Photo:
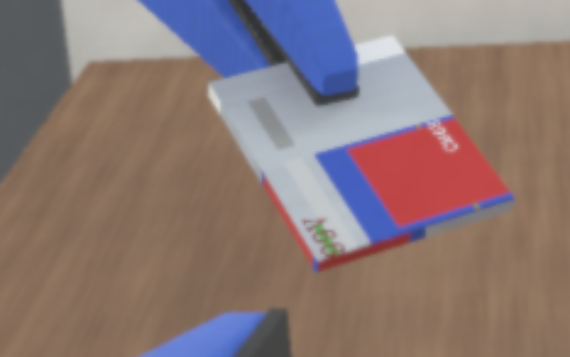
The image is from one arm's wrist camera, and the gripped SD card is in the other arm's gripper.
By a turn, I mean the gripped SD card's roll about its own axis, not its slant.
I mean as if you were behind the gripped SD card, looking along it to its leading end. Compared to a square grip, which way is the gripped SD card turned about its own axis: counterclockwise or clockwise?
Clockwise

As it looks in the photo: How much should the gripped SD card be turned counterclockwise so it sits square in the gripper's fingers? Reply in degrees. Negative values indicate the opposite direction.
-3
